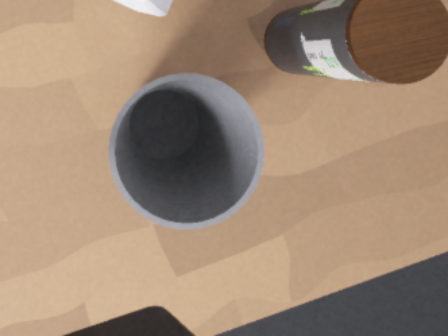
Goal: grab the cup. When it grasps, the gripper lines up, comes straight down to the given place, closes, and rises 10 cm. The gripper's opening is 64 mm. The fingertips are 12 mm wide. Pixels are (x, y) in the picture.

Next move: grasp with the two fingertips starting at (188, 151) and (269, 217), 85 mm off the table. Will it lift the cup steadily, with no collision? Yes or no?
Yes
